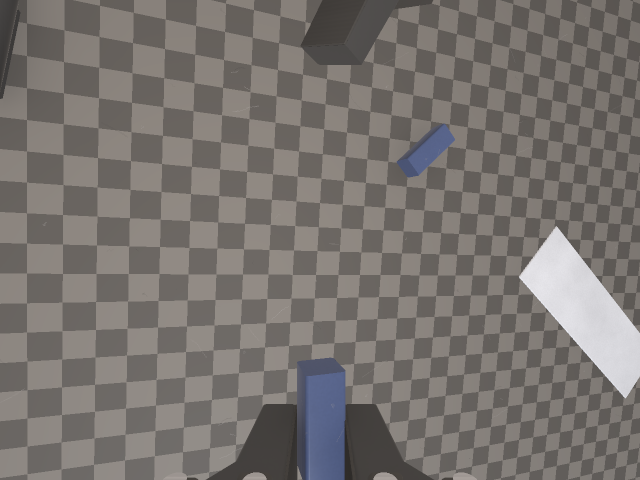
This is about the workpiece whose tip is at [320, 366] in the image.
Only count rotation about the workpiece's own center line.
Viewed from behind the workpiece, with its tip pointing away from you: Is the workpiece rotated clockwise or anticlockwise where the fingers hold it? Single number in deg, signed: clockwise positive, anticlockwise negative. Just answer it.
17
